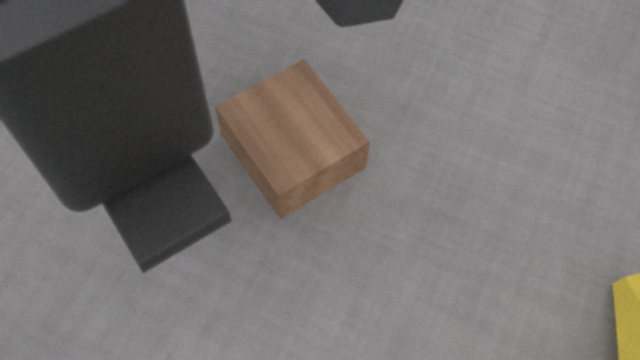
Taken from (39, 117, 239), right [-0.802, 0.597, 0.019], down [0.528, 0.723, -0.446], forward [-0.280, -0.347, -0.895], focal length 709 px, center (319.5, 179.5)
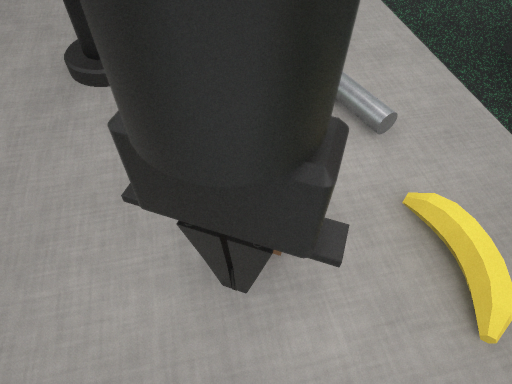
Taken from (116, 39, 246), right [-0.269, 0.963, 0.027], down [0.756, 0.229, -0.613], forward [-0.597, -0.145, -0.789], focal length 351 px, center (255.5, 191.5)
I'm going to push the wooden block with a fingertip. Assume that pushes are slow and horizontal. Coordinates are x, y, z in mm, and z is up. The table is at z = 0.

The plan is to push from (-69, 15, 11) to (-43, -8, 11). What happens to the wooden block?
It slides, and turns counterclockwise by about 25° (seen from above).

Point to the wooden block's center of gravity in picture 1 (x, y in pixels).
(292, 138)
